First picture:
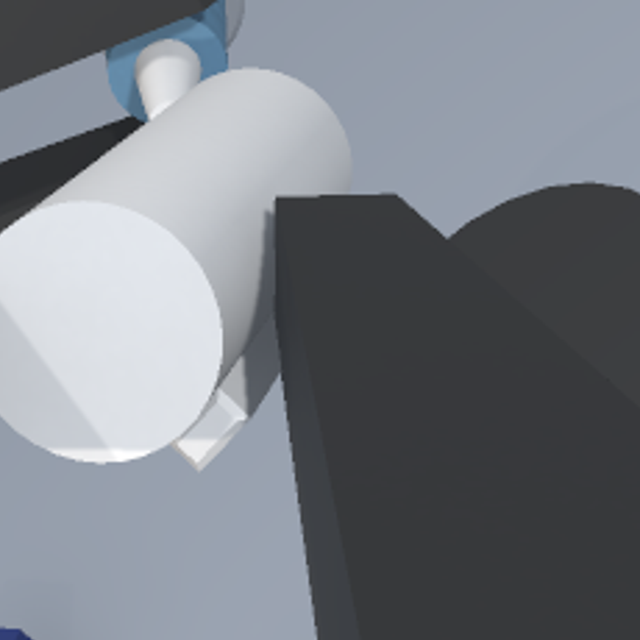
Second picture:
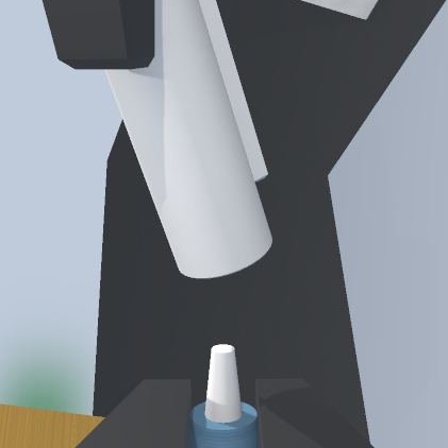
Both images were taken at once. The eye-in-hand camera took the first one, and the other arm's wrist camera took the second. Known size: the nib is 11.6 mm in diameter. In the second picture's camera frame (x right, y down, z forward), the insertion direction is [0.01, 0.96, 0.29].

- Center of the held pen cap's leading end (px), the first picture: [254, 165]
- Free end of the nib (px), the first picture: [170, 120]
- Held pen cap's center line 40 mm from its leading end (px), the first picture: [115, 308]
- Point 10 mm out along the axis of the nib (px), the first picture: [174, 172]
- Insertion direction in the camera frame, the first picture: [-0.04, -0.33, 0.94]
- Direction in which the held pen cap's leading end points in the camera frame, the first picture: [0.23, -0.12, 0.97]
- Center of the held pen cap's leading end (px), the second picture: [225, 253]
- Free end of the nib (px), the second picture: [223, 348]
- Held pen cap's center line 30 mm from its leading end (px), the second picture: [162, 67]
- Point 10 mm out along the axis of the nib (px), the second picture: [222, 285]
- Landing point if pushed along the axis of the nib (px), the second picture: [225, 333]
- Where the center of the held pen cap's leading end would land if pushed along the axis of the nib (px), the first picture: [244, 98]
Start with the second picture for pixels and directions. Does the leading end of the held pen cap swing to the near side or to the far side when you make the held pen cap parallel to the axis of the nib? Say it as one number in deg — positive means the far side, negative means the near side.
-10
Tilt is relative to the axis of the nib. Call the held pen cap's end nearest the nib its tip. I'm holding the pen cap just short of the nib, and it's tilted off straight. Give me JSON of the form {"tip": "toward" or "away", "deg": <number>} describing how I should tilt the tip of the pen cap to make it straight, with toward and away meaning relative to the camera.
{"tip": "toward", "deg": 10}
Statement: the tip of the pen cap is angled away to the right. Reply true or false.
true
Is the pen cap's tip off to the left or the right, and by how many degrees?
The right, 17°
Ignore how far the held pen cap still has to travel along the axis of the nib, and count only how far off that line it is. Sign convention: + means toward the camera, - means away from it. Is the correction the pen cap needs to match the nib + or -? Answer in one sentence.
The correction is +.
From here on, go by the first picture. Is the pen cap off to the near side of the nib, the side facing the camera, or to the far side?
near
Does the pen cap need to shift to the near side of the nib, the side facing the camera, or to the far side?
far
